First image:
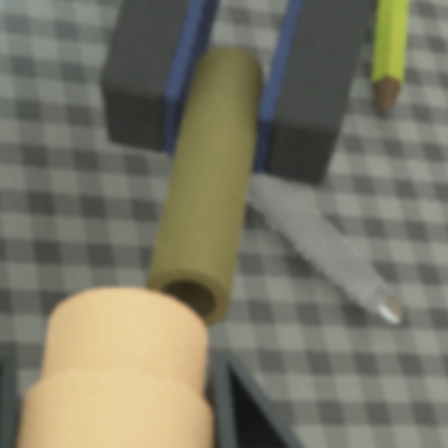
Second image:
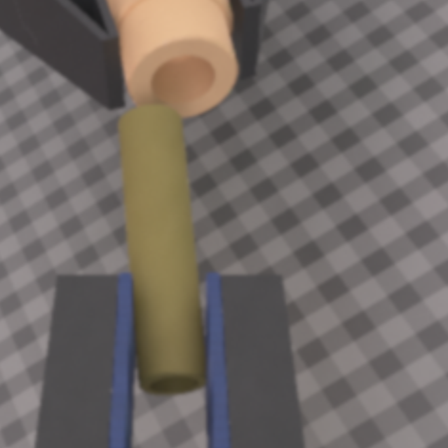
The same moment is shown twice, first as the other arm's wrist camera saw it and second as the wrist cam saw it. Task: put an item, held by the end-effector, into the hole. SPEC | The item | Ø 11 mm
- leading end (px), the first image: [186, 300]
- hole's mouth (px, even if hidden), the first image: [128, 331]
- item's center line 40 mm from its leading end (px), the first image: [223, 107]
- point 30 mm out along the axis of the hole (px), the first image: [149, 146]
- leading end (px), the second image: [150, 123]
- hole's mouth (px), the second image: [183, 80]
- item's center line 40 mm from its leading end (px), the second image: [169, 339]
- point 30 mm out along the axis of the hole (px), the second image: [215, 216]
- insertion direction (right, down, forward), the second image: [-0.16, -0.86, 0.49]
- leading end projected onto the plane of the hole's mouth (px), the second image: [144, 94]
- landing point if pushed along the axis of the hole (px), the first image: [182, 346]

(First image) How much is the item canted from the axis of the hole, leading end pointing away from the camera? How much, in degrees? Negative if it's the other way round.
-9

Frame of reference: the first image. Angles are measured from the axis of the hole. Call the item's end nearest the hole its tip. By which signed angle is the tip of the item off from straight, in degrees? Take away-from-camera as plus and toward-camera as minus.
-9°

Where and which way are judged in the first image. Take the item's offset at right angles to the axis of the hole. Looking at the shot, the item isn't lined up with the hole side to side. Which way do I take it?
Left

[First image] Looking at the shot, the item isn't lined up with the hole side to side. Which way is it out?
Right

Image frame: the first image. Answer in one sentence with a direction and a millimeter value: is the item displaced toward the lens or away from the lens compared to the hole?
It is displaced 2.2 mm away from the lens.

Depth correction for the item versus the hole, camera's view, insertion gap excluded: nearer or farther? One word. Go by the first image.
nearer

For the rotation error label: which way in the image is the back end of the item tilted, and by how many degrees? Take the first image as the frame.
Right, 5°

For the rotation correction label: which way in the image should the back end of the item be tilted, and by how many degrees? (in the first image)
Left, 5°
